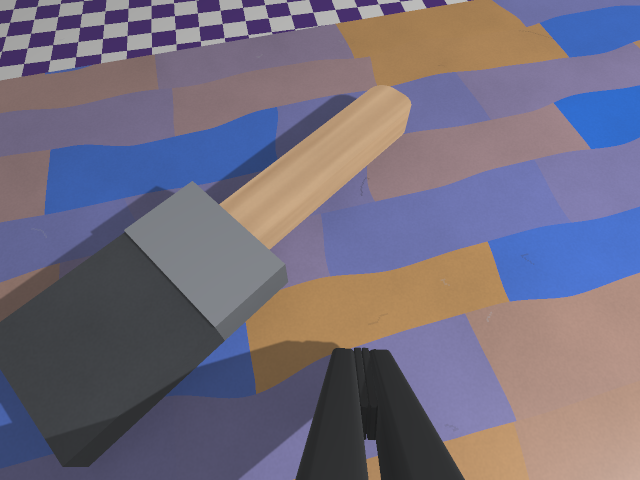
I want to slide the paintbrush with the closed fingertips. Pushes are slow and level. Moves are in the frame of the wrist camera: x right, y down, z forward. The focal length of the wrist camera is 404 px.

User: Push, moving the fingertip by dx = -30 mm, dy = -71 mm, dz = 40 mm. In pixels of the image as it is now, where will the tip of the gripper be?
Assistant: (268, 136)

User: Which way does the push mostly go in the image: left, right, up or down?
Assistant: up

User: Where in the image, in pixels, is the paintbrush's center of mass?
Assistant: (222, 245)

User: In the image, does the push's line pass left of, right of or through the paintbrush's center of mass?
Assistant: Right of it

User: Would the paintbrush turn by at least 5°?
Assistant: Yes.
